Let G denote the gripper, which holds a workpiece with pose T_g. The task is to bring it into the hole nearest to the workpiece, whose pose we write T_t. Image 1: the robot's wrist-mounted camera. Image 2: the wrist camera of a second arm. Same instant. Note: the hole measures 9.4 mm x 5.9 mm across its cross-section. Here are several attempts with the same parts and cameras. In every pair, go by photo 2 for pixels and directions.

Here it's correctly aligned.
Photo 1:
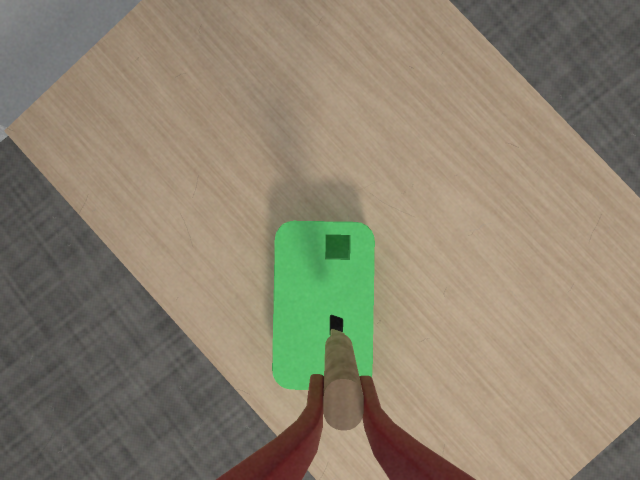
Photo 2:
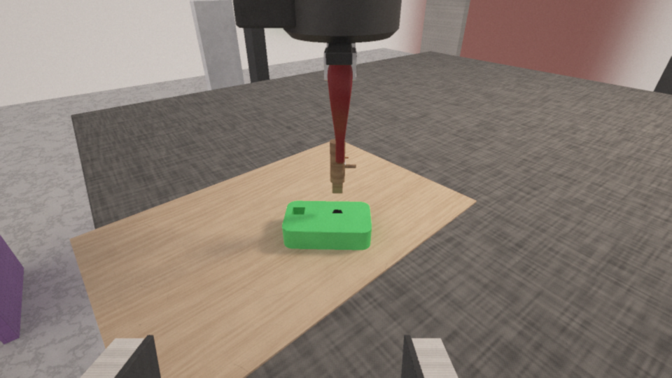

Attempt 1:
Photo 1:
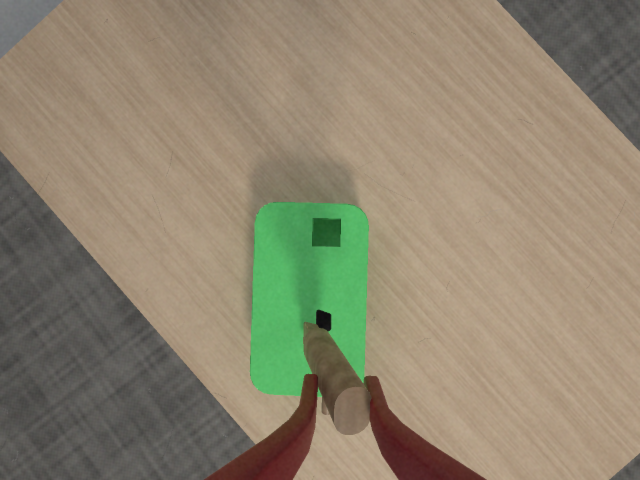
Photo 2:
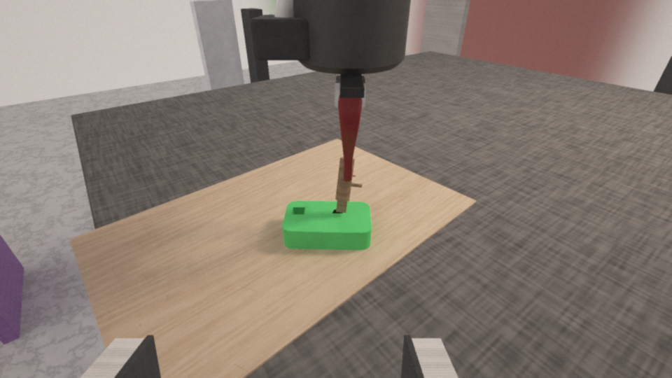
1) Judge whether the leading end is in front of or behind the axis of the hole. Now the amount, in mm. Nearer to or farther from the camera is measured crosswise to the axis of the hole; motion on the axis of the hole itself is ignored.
In front, 5 mm

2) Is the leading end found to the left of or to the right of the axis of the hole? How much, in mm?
Right, 3 mm

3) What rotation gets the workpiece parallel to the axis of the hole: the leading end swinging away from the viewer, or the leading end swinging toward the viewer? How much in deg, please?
Away, 16°
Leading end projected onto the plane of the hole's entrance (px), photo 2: (340,214)

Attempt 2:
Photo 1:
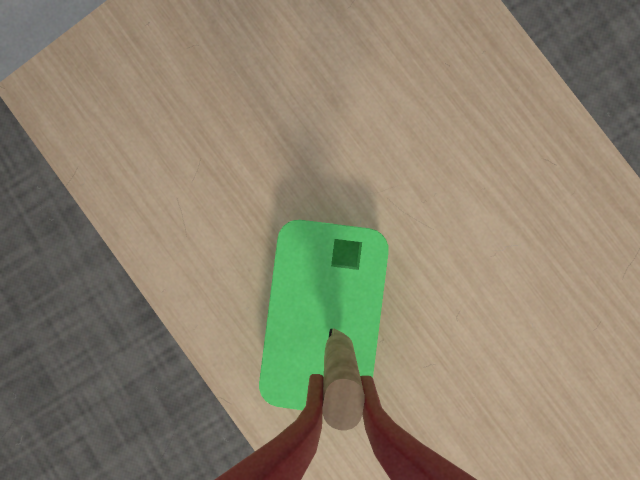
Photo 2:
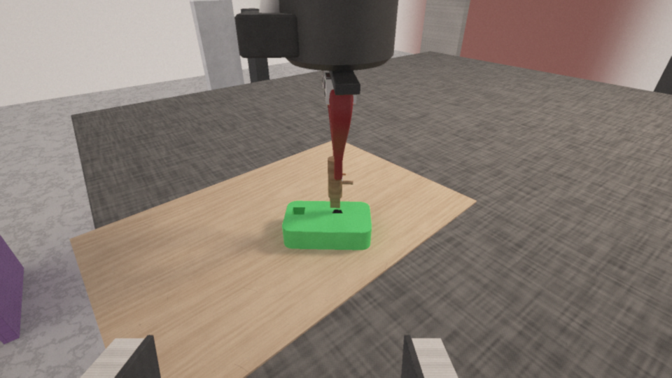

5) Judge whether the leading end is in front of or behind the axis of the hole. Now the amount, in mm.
0 mm

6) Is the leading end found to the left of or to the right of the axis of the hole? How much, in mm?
Left, 2 mm

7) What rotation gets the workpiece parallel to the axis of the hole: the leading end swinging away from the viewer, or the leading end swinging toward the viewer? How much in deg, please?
0°
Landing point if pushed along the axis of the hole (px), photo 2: (335,211)
